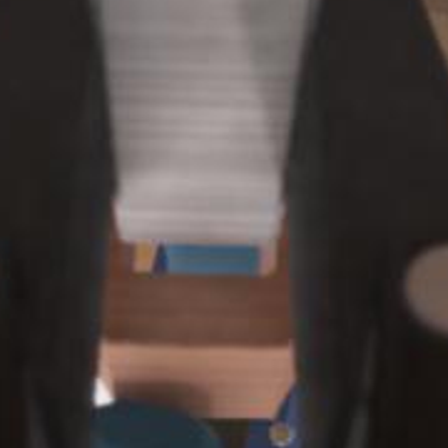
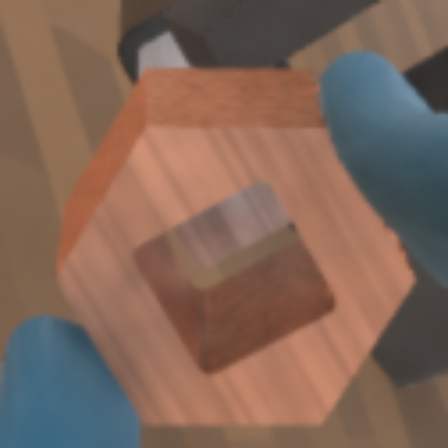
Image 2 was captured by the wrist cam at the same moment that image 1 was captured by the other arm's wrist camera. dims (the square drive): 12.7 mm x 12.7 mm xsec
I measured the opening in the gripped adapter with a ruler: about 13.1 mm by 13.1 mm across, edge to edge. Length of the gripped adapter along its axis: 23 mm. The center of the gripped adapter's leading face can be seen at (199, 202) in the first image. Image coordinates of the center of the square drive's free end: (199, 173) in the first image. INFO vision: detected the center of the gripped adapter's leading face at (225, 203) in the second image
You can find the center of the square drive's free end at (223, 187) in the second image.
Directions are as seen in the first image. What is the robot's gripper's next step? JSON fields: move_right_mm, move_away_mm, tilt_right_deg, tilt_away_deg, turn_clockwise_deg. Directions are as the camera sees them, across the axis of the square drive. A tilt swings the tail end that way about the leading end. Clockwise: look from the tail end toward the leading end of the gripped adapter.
{"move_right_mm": 0.0, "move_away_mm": 0.0, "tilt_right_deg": 0, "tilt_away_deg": 0, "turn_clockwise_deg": 0}

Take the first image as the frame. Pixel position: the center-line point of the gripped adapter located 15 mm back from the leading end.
(197, 268)

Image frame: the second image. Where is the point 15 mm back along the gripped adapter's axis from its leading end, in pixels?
(231, 250)

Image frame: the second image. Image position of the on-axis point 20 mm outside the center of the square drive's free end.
(231, 249)

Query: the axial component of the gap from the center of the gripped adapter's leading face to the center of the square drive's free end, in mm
5.7

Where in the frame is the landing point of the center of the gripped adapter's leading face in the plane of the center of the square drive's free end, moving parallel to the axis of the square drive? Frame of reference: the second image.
(223, 187)

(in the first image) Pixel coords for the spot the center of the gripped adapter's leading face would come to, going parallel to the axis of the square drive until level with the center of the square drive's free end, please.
(199, 173)
